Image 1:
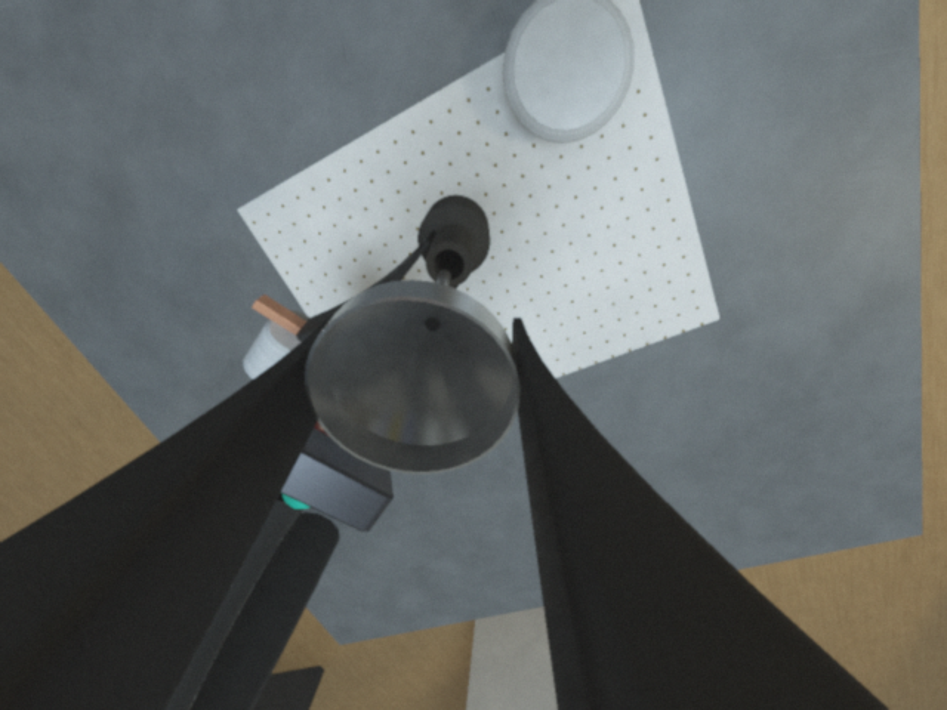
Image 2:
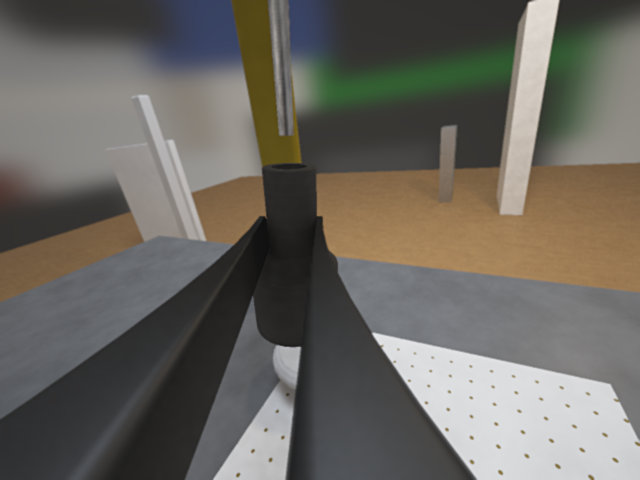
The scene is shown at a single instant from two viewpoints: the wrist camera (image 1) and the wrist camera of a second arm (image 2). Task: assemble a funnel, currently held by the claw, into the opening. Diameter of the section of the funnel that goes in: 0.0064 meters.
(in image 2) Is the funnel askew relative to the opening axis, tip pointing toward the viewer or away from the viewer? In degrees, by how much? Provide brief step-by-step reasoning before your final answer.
If it were straight, the funnel would be seen about 88° from end-on
It's seen about 87° from end-on
Its rear end leans 88 - 87 = 1° toward the viewer, so its tip points away from the viewer
Answer: Away, 1°
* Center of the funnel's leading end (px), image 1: (444, 275)
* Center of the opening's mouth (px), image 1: (448, 264)
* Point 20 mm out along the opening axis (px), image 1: (445, 279)
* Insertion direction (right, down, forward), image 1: [-0.01, -0.49, 0.87]
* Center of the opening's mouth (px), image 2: (289, 166)
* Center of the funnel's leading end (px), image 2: (286, 135)
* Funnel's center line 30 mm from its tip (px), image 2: (280, 32)
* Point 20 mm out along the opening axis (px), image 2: (286, 108)
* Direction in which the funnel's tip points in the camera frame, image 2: [0.01, 0.92, 0.40]
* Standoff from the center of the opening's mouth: 11.2 mm
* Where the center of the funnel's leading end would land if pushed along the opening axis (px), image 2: (288, 167)
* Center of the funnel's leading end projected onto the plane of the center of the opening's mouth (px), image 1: (446, 267)
